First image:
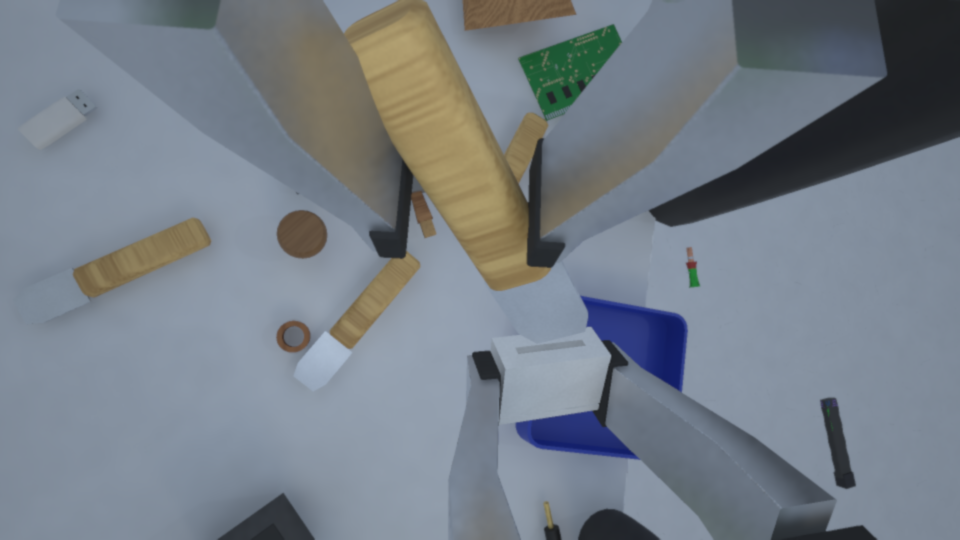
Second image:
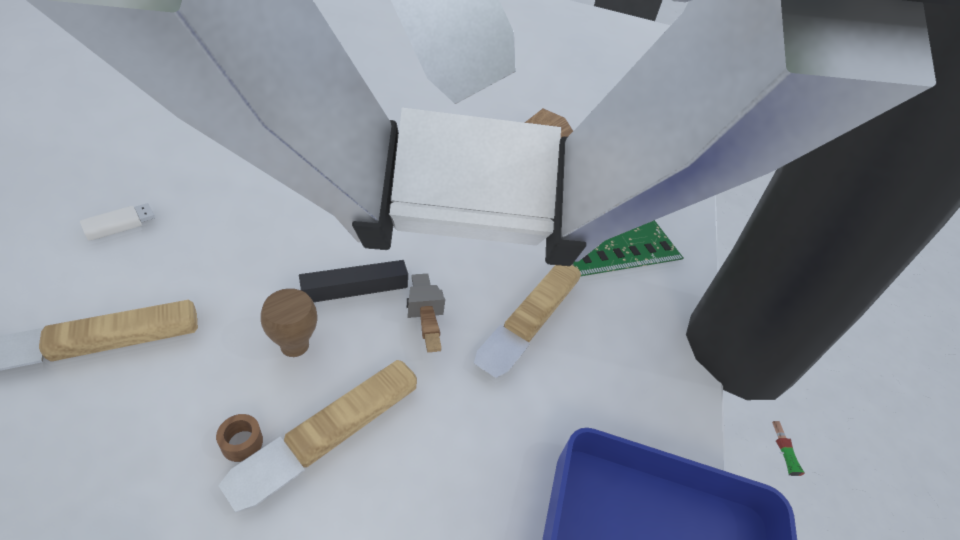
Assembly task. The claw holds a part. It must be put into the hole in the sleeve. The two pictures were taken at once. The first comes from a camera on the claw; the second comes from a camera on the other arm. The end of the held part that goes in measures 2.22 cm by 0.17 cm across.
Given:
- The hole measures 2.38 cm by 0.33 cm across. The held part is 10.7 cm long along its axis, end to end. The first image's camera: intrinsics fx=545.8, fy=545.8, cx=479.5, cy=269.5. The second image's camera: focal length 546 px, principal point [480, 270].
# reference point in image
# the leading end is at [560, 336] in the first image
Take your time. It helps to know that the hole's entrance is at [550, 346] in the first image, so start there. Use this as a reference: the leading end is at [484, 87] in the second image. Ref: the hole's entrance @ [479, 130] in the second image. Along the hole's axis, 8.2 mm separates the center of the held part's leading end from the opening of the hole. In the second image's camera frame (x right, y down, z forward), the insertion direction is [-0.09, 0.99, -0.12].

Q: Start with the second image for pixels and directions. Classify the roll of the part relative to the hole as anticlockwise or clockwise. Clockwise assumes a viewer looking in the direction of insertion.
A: Clockwise
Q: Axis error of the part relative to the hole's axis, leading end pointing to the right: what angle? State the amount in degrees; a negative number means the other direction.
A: +31
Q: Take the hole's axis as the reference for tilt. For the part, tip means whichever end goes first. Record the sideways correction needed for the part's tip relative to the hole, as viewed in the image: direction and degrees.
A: Left, 31°
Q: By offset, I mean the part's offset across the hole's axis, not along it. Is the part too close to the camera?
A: Yes.
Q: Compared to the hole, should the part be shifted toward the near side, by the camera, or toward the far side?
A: Toward the far side, 5 mm.
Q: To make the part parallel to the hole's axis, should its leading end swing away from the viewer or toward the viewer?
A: Toward
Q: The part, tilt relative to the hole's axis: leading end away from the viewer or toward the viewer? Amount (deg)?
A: 10 deg away
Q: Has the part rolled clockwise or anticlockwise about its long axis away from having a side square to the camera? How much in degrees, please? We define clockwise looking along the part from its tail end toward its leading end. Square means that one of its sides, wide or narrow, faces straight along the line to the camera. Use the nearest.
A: 4 deg clockwise
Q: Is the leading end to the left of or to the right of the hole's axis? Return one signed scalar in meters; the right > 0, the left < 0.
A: 0.000
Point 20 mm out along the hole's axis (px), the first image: [559, 296]
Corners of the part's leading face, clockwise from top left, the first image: [536, 341], [584, 329], [585, 332], [537, 343]
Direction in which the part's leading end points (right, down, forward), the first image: [0.41, 0.62, 0.66]
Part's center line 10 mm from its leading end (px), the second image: [466, 47]
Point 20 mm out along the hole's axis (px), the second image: [486, 51]
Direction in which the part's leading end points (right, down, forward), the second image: [0.43, 0.90, 0.06]
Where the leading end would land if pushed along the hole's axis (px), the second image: [481, 121]
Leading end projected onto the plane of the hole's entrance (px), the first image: [557, 357]
